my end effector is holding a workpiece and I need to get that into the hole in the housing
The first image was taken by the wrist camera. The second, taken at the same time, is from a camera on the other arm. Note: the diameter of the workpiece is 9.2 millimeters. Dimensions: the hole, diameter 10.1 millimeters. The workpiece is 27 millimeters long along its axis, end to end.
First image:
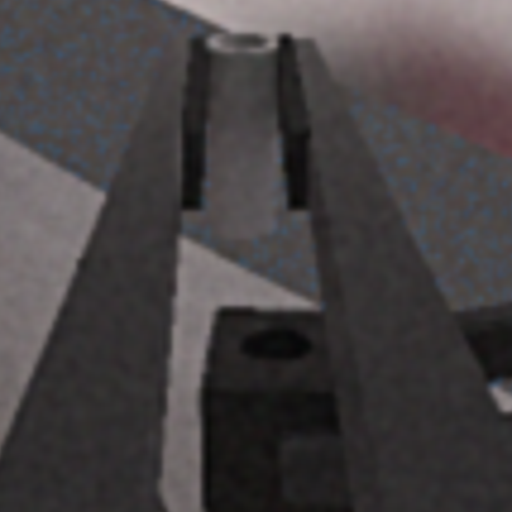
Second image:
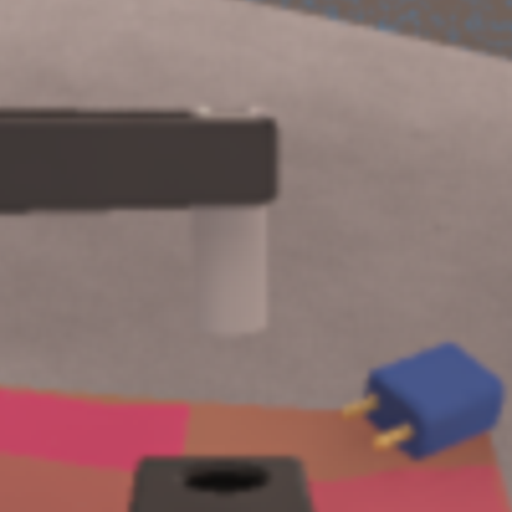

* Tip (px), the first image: (241, 225)
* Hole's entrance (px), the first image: (276, 339)
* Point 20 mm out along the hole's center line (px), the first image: (276, 218)
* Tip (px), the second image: (229, 325)
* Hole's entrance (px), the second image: (223, 476)
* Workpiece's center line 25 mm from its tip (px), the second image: (228, 128)
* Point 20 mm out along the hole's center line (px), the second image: (224, 322)
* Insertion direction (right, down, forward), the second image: [0.00, 1.00, 0.09]
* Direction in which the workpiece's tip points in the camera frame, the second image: [0.00, 1.00, 0.10]
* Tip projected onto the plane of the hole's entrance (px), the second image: (228, 464)
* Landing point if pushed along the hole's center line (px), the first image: (242, 336)
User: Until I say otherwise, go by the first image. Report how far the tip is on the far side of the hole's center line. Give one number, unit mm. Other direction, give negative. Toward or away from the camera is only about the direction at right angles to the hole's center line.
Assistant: 1
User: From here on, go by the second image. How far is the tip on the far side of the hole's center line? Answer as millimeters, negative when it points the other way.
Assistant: 5
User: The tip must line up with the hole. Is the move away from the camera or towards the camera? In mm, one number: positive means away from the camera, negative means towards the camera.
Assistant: -5
